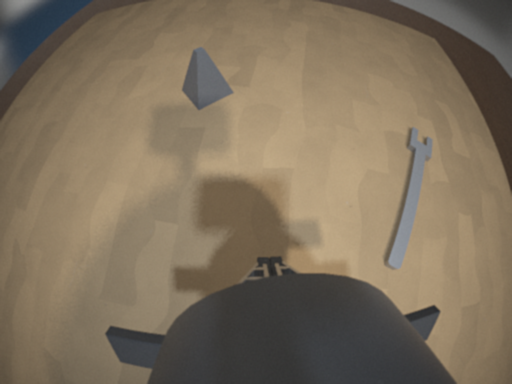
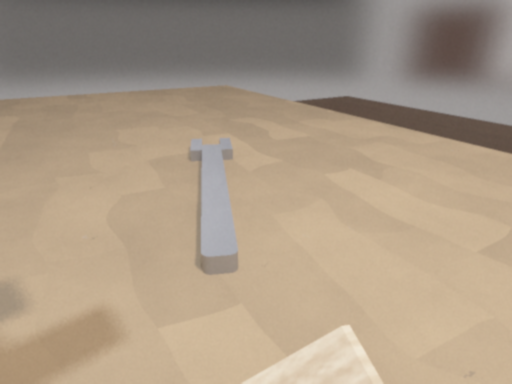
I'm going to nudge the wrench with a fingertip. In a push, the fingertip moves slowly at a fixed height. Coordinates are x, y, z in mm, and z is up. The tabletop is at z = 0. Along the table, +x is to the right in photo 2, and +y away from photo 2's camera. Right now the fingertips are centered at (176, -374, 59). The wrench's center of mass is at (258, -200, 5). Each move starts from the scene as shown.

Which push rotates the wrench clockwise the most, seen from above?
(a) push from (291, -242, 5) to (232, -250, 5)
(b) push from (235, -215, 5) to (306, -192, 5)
(a)

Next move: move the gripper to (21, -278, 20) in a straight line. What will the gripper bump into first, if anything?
Nothing

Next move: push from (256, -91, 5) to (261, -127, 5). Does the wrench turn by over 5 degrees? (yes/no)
no

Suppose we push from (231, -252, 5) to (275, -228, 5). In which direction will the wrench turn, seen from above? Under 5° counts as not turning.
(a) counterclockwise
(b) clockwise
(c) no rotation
a

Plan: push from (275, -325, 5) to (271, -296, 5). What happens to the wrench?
It slides along with almost no turn.
